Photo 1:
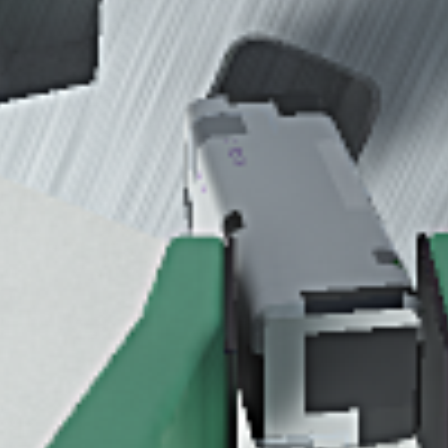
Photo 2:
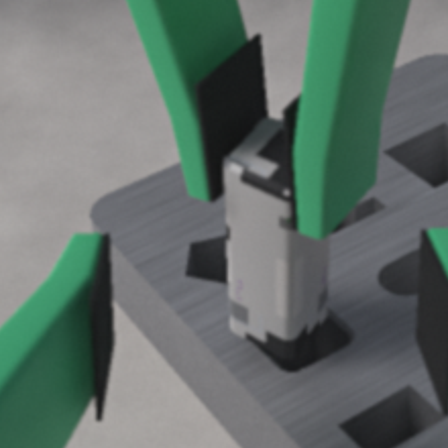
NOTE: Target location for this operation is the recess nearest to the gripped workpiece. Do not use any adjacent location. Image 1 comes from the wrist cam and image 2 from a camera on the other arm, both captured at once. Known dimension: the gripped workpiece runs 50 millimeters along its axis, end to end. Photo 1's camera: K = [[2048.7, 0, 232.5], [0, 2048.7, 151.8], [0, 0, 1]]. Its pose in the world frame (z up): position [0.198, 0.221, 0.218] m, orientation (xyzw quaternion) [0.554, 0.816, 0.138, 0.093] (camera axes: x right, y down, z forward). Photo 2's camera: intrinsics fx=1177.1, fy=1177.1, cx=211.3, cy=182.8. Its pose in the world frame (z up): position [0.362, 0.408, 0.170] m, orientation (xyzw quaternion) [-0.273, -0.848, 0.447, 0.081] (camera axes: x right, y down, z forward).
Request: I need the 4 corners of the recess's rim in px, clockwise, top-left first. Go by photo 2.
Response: [244, 327], [309, 294], [355, 337], [288, 373]
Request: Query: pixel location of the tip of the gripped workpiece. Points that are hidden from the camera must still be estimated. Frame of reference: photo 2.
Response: [278, 322]
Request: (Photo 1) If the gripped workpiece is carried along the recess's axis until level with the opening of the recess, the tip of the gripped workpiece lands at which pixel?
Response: [252, 147]
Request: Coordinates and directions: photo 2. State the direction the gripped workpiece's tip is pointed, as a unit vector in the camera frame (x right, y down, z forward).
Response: [0.04, 0.70, 0.71]
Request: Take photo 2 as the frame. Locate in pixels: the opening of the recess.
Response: [299, 332]
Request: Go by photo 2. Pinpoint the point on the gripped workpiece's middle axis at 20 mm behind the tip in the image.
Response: [279, 260]
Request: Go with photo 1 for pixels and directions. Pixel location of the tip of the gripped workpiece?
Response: [253, 156]
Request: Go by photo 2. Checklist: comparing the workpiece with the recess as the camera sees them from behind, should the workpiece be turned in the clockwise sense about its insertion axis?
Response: Yes
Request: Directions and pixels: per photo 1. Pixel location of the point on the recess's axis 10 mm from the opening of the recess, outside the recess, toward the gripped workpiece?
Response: [285, 157]
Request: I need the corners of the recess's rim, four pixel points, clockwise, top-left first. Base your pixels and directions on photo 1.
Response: [243, 34], [381, 90], [321, 219], [185, 166]
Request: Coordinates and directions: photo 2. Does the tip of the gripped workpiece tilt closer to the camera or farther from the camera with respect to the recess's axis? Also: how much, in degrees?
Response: 9° farther
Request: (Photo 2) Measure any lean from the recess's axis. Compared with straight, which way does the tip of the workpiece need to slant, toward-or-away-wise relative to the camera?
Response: Toward the camera
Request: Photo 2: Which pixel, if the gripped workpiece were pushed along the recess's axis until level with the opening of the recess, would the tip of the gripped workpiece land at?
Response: [279, 333]
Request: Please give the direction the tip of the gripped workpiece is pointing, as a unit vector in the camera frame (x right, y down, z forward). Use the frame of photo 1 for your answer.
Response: [-0.15, -0.41, 0.90]
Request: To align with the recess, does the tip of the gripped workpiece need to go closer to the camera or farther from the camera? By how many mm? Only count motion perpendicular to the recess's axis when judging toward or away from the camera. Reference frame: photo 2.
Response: 0.2 mm closer
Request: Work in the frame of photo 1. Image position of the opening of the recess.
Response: [282, 128]
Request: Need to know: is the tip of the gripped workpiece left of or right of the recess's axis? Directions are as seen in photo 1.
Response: left
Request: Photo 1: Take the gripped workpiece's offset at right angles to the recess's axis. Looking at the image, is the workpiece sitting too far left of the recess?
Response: Yes
